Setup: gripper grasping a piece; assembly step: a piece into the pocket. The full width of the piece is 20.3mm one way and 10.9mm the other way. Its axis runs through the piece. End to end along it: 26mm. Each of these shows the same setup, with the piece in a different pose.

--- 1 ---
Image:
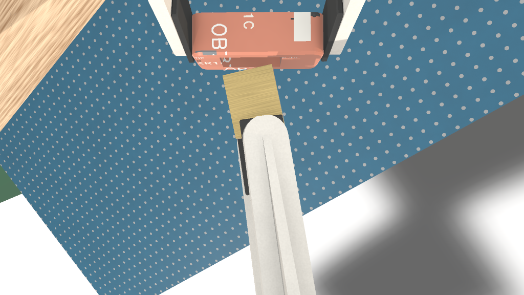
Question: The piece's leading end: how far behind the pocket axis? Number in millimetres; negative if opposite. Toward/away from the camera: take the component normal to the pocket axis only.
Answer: 2
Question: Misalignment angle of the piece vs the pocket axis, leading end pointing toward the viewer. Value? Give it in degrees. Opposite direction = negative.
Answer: 1
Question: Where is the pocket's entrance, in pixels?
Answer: (251, 62)

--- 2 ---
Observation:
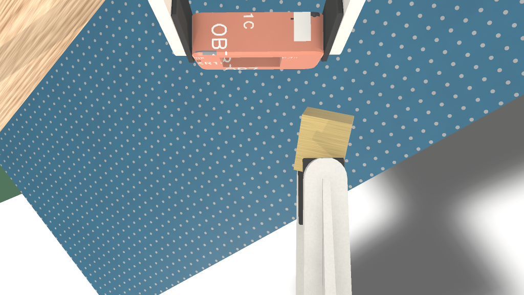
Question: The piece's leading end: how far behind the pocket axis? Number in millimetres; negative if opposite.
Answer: 5
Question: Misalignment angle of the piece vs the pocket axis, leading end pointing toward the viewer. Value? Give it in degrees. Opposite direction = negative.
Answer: 27
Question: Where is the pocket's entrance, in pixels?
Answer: (251, 62)

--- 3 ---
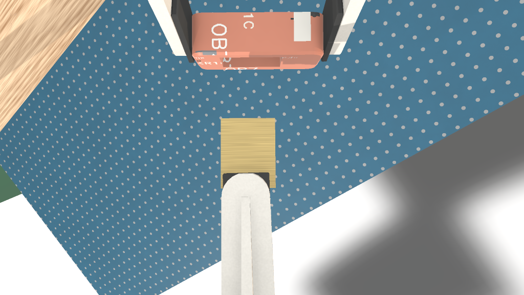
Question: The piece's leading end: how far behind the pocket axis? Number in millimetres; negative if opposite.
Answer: -7
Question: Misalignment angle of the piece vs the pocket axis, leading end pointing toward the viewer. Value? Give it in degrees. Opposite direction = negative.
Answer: -2
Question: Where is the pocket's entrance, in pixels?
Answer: (251, 62)

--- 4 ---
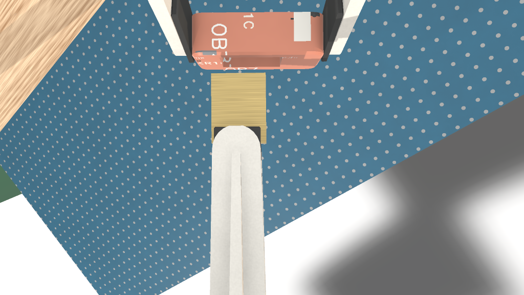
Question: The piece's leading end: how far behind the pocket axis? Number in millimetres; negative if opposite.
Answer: -8
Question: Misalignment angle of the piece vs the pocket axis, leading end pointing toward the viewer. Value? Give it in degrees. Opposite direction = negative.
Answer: 0
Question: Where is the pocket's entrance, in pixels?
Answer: (251, 62)

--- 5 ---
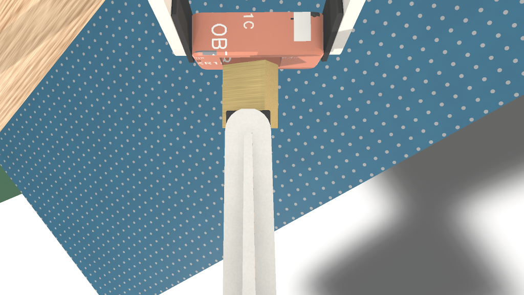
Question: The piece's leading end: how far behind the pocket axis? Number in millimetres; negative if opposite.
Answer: 1
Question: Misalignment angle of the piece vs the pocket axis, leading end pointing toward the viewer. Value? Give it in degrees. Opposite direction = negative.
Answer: 3
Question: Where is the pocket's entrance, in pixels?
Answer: (251, 62)

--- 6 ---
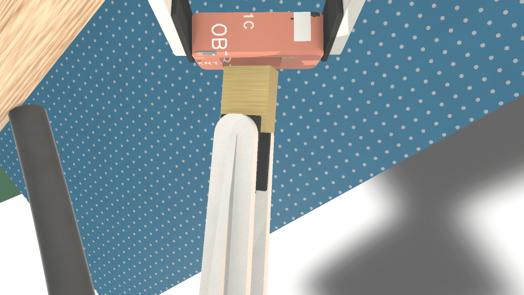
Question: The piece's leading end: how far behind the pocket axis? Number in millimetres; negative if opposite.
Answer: 3
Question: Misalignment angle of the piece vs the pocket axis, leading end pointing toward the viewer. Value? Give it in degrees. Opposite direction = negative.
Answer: 1
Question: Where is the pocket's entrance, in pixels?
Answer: (251, 62)
